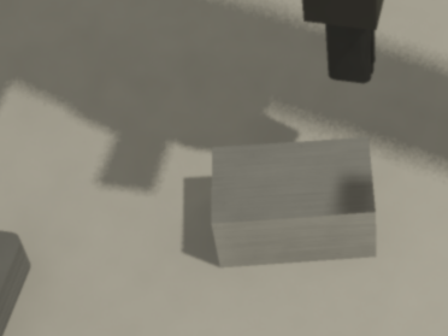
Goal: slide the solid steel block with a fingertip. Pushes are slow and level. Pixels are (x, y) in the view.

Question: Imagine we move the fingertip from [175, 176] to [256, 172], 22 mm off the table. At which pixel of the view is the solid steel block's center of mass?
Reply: [294, 202]

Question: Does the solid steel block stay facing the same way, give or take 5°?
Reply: No
